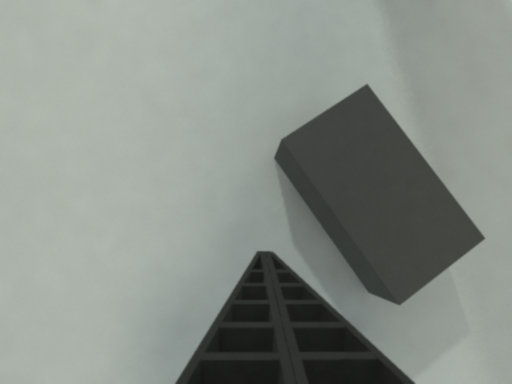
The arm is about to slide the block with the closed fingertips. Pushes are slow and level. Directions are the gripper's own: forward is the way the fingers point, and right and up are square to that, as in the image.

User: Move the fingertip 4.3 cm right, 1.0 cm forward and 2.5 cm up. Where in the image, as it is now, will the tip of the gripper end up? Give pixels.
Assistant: (365, 195)

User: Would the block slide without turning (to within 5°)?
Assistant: Yes.
